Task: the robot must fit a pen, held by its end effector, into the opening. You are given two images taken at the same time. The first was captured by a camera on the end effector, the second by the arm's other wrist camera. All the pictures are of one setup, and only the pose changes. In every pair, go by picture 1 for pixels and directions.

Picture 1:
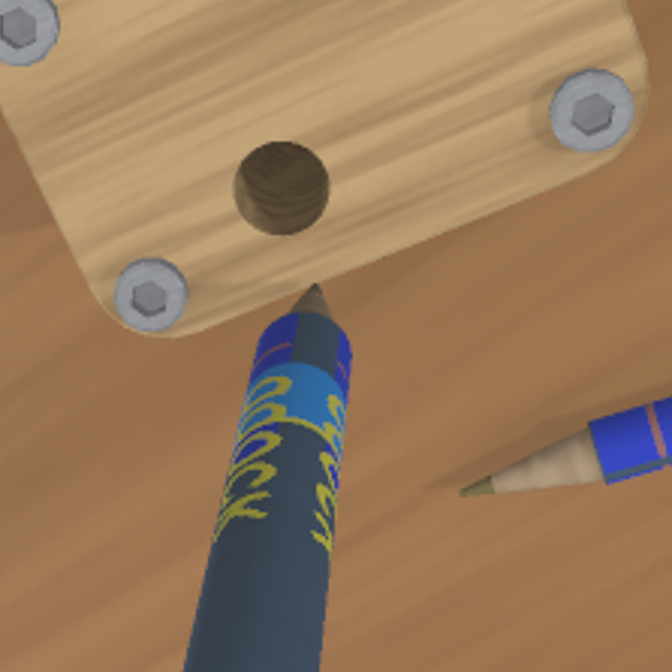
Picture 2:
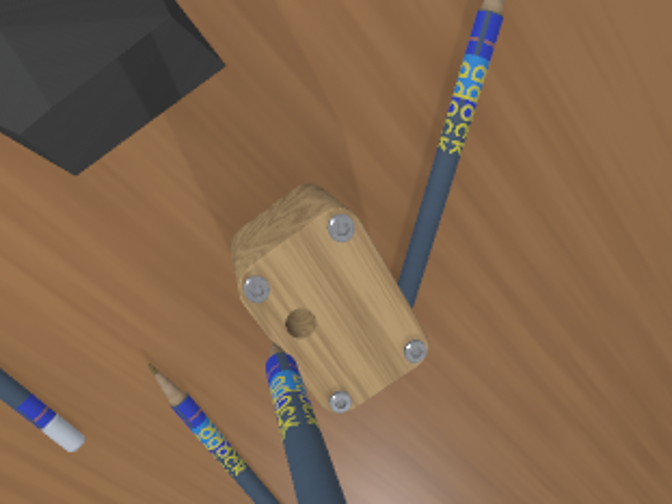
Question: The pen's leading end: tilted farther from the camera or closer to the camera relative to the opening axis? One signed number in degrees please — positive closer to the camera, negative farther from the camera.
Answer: 0

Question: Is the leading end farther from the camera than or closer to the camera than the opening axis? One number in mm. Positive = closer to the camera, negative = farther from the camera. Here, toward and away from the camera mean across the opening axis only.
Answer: -8.0

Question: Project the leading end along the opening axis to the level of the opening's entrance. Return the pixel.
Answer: (316,281)

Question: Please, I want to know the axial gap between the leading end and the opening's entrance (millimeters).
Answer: 1.7 mm

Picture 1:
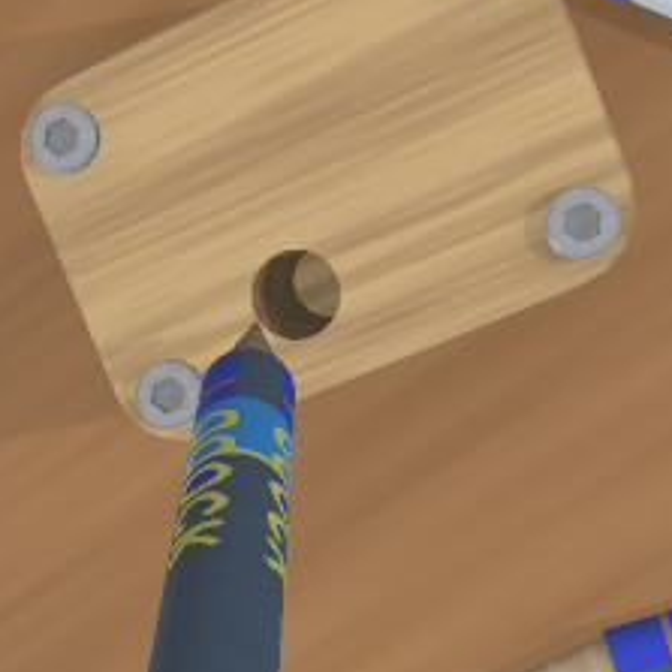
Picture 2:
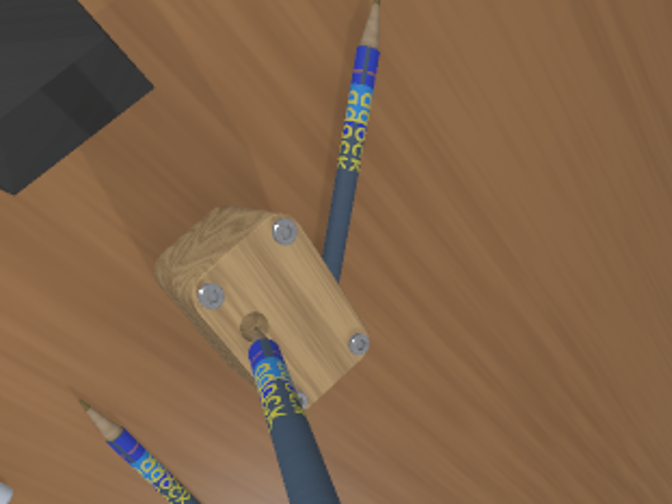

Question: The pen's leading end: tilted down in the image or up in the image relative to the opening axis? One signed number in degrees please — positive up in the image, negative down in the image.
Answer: 15

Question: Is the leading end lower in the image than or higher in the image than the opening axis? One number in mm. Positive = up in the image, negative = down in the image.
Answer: -2.5

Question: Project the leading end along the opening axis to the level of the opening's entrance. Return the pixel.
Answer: (268,320)

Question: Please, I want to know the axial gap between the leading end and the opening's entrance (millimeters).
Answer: 9.4 mm
